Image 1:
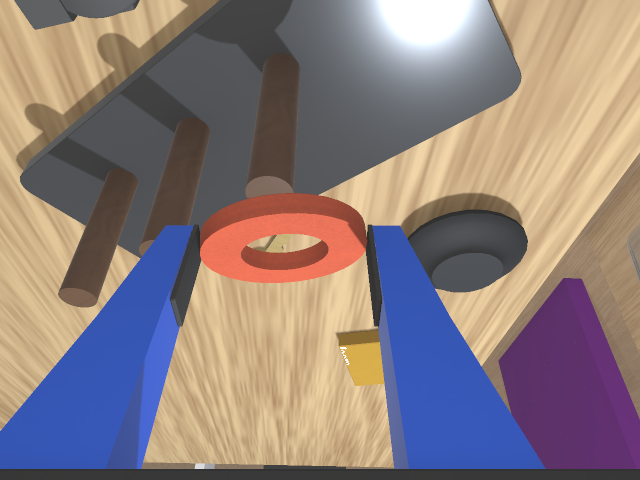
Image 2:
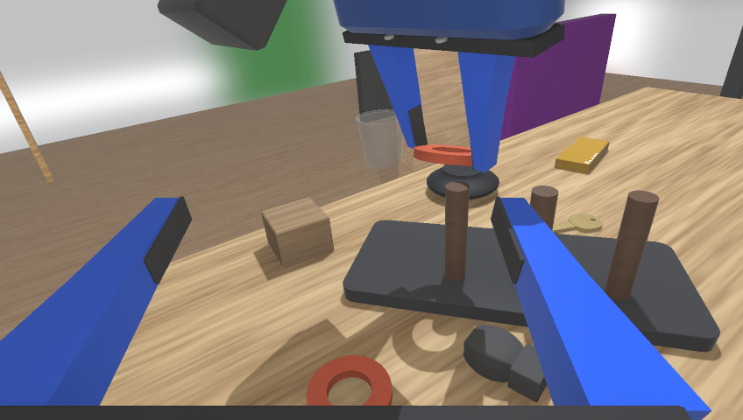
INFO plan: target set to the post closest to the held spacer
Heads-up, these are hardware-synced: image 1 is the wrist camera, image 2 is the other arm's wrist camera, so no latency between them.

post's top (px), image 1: [269, 193]
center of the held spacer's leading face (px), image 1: [283, 234]
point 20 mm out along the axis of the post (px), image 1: [263, 250]
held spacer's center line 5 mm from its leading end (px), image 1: [285, 252]
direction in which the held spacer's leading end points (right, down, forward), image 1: [-0.10, -0.90, 0.43]
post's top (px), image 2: [457, 186]
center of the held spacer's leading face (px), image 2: [450, 159]
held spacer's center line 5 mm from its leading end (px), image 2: [451, 150]
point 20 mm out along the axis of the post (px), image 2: [458, 152]
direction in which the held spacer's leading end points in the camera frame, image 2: [-0.05, 0.96, 0.27]
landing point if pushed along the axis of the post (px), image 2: [450, 184]
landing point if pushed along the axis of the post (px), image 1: [286, 192]
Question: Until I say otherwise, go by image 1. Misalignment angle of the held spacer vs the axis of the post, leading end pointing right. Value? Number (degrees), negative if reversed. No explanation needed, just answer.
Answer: -7
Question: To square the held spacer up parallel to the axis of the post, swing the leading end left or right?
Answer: right
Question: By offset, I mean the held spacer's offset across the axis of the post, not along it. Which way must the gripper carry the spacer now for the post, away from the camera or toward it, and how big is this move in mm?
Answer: Away from the camera, 1.1 mm.
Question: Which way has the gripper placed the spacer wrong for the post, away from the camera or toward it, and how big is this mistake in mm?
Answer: Toward the camera, 1.1 mm.
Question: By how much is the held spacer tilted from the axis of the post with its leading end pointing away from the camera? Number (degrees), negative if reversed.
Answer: -13
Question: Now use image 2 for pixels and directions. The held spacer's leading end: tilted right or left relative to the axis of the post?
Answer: left
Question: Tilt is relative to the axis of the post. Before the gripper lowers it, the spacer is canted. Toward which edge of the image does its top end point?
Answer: Right
